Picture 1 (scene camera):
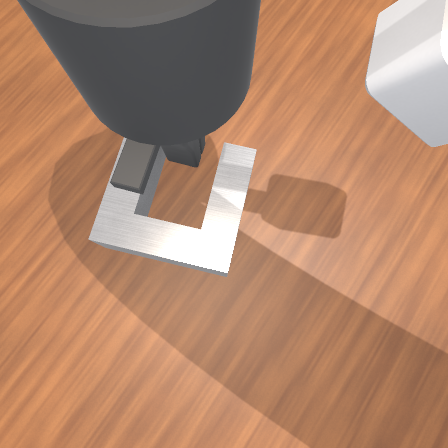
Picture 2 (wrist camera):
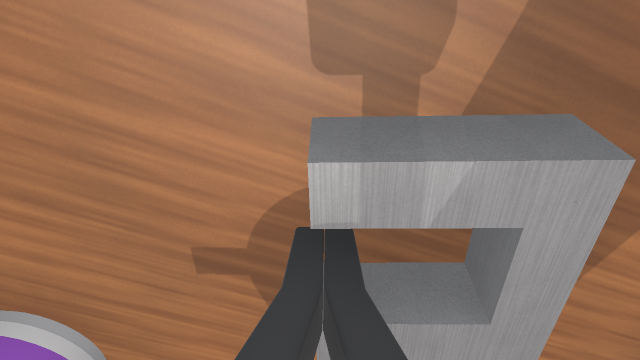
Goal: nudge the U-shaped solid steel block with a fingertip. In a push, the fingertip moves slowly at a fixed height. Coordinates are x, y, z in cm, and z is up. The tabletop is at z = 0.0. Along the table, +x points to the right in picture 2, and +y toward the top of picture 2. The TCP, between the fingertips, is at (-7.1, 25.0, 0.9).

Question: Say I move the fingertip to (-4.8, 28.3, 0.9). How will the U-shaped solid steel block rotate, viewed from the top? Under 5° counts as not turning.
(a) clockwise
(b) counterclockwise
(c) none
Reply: a
